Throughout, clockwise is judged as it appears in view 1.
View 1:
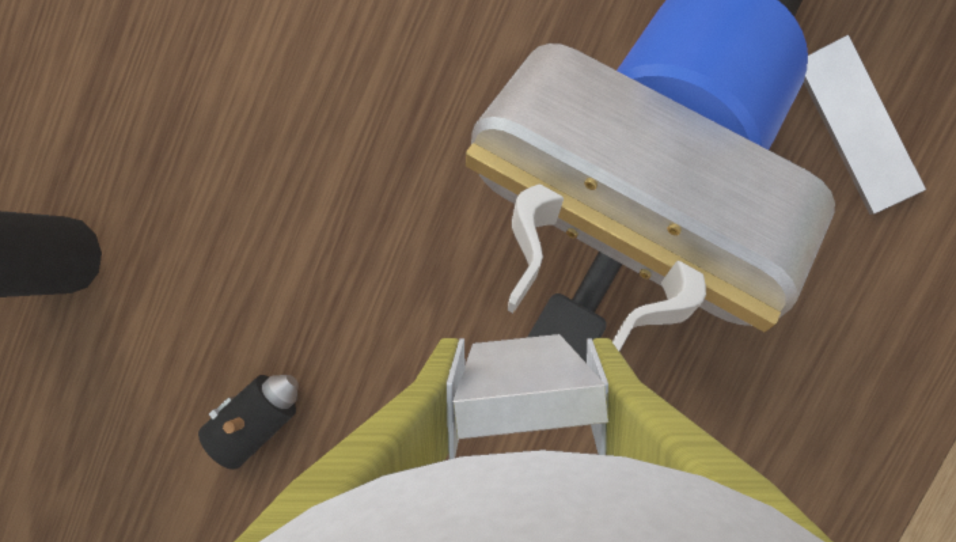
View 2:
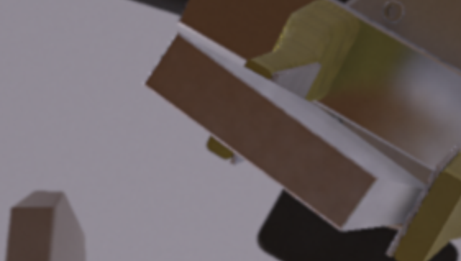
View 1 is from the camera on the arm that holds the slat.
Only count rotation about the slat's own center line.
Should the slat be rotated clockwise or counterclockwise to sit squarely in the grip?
Clockwise
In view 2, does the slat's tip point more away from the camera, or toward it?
Toward
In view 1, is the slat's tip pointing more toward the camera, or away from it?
Away
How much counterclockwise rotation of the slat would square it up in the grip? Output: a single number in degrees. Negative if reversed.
-6
